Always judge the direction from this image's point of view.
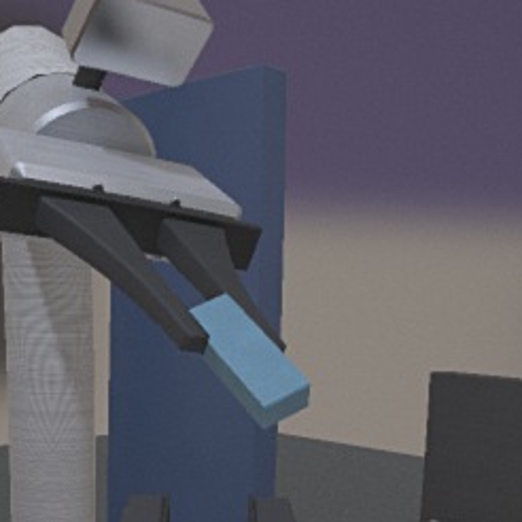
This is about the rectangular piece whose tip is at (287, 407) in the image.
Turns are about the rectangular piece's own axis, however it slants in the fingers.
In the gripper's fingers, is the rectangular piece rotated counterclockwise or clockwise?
Counterclockwise
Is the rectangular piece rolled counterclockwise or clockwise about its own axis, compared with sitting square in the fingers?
Counterclockwise
